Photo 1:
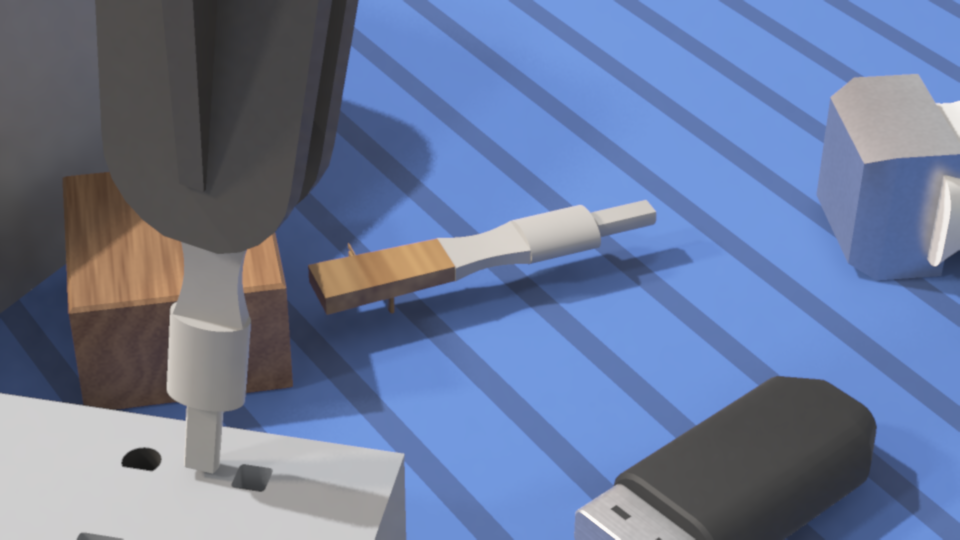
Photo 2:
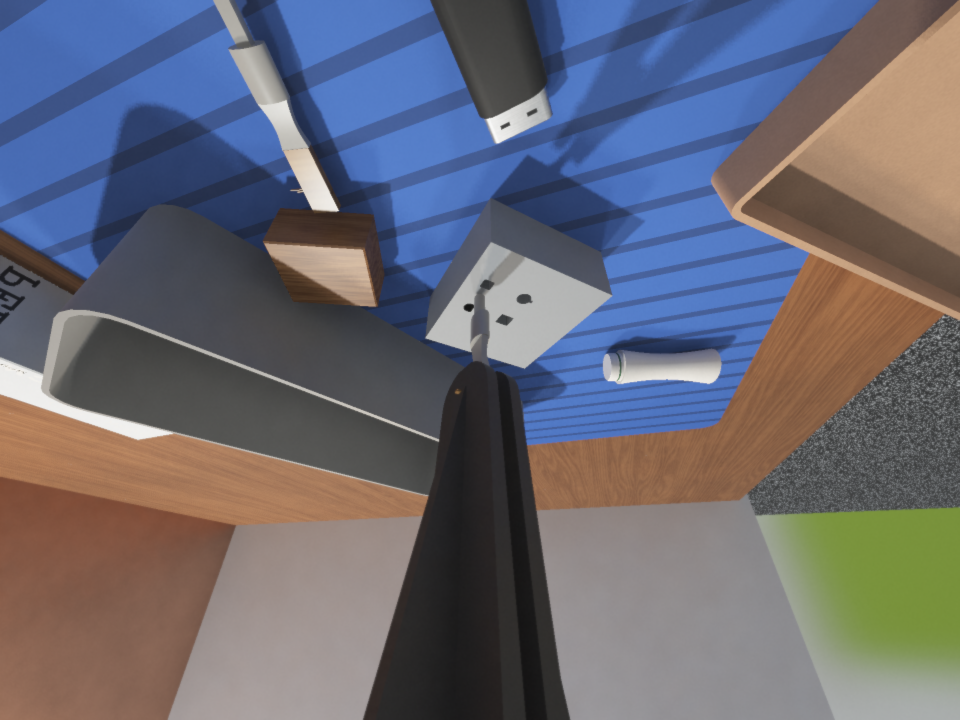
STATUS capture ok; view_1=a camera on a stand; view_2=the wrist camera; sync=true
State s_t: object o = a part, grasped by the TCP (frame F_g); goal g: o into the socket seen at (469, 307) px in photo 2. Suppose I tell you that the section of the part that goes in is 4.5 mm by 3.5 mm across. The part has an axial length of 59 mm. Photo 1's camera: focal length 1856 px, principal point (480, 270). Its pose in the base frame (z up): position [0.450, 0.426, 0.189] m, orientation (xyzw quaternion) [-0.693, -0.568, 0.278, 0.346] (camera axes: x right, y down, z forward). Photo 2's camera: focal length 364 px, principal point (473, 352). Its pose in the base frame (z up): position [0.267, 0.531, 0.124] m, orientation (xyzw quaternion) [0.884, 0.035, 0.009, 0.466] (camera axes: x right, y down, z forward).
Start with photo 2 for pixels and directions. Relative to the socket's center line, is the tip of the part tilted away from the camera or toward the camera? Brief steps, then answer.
If it were straight, the part would be seen about 47° from end-on
It's seen about 40° from end-on
Its back end leans 47 - 40 = 7° toward the camera, so its tip points away from the camera
Answer: away

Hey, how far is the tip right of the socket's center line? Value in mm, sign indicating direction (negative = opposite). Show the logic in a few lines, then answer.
Tip at (480, 298), socket at (469, 307)
Gap along the axis ≈ 1.4 mm
Pushed straight in, it lands at (480, 295)
Its miss has a component of 10.2 px right
Scale that way ≈ 2.52 px/mm
Offset = 10.2 / 2.52 = 4.0 mm
Answer: 4.0

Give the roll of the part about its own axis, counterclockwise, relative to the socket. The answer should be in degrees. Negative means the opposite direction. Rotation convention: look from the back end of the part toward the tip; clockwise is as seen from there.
2

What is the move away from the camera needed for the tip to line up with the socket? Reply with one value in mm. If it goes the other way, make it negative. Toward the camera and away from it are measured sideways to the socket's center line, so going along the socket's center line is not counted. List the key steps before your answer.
Photo 2: tip at (480, 298), socket at (469, 307)
Photo 1: tip at (201, 464), socket at (141, 460)
Let g be the gap along the axis, d the offset away from photo 2's camera, and s the offset to the right in photo 2
s ≈ 4.0 mm
In photo 2 it looks -3.8 mm out along the axis: 0.75 g + 0.66 d - 0.01 s = -3.8
In photo 1 it looks 7.3 mm across the axis (right is positive): -1.0 d + 0.02 s = 7.3
Solving: g = 1.3 mm, d = -7.2 mm
Answer: 7.2

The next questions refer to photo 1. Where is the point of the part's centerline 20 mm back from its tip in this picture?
(209, 340)

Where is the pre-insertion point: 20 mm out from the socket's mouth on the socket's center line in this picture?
(124, 339)

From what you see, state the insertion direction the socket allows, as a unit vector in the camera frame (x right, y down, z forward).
[-0.01, 0.80, 0.61]

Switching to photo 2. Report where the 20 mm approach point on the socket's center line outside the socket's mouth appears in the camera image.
(468, 348)

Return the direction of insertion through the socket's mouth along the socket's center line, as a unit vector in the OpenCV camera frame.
[0.02, -0.82, 0.57]

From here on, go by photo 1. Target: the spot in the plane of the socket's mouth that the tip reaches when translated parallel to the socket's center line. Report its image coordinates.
(202, 472)

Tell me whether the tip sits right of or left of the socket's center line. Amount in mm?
7.4 mm right

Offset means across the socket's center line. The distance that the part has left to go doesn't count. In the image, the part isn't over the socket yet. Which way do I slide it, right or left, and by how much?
Left, 7.4 mm

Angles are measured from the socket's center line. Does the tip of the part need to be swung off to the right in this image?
Yes.

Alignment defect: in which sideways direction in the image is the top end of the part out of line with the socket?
Right
